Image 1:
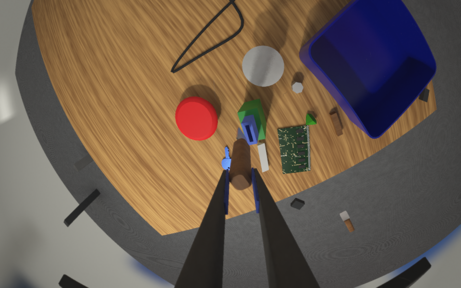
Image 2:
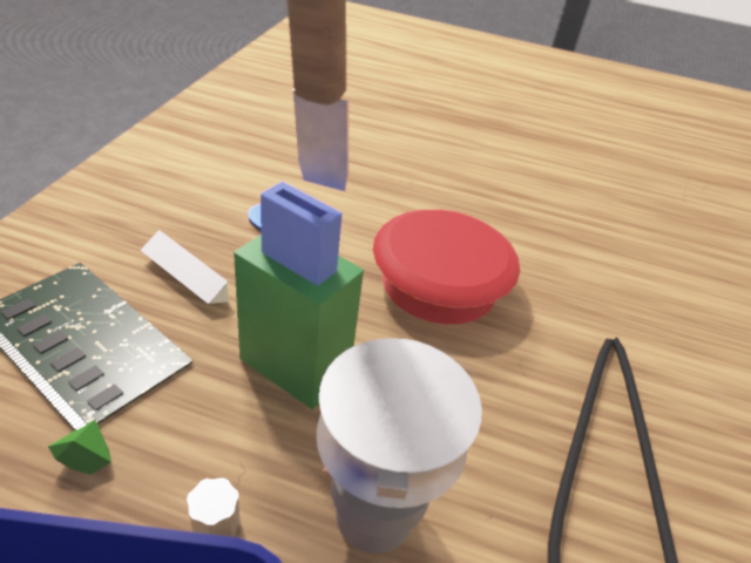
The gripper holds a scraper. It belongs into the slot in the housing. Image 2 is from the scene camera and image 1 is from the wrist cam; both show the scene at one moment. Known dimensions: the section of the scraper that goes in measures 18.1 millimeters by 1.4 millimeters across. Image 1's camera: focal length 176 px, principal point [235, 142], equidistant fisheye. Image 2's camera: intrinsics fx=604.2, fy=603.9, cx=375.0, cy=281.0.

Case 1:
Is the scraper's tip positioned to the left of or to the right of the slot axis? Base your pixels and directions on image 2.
right

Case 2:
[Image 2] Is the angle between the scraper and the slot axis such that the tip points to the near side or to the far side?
far side

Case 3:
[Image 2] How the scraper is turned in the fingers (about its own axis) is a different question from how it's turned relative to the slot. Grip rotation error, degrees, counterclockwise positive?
+30°

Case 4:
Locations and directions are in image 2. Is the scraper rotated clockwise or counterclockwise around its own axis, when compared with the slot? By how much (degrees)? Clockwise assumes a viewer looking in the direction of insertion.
16° counterclockwise

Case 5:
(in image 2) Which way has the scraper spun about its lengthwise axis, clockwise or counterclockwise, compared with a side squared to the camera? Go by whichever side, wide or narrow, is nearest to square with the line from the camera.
clockwise

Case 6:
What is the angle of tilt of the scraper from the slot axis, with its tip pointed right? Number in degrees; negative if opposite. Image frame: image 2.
5

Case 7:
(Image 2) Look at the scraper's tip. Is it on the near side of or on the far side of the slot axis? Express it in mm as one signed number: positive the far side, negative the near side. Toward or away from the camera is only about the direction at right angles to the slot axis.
1.2
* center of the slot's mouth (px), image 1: [249, 133]
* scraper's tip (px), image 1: [242, 132]
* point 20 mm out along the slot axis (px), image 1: [247, 140]
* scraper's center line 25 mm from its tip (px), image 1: [242, 141]
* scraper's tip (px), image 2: [324, 185]
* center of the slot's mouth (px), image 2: [301, 202]
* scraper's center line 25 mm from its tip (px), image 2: [321, 124]
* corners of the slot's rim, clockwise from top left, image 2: [274, 193], [283, 188], [328, 212], [320, 218]
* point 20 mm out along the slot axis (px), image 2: [302, 153]
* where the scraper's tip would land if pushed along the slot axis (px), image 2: [323, 202]
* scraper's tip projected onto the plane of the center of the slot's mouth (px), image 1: [243, 130]

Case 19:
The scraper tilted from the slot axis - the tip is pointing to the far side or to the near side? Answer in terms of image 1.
far side

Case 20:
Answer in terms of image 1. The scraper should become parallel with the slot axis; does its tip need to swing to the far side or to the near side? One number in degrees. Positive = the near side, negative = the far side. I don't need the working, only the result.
5
